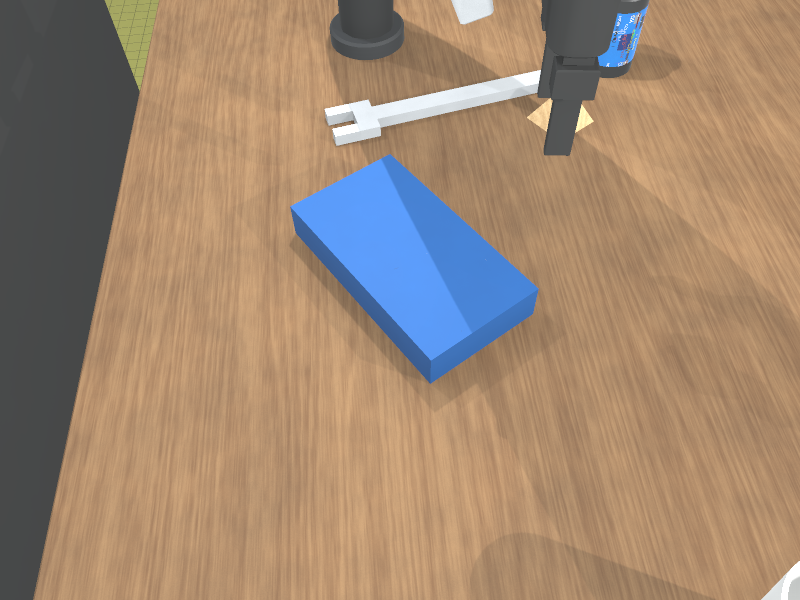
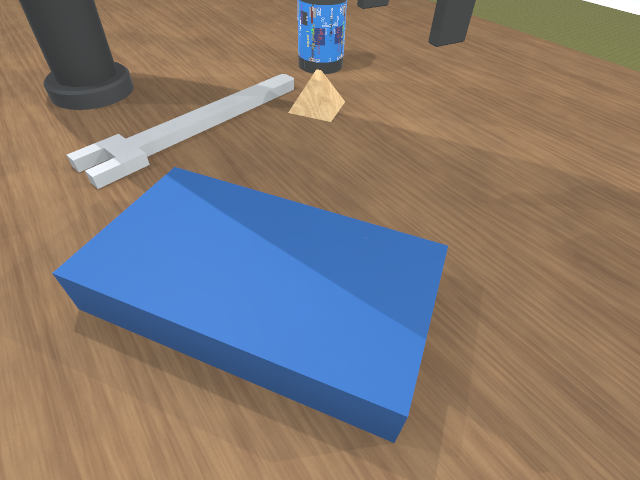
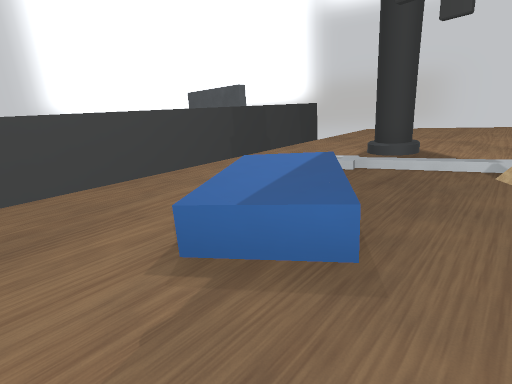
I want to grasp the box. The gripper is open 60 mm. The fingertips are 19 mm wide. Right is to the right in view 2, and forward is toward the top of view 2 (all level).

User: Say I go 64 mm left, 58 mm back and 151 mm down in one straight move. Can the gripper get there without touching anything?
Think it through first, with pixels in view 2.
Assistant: Path of the gripper's tip: (406, 22) to (293, 272)
Height above the table: 144 mm to -7 mm
After 125 mm, a finger hits the box at (330, 247).
Answer: No.
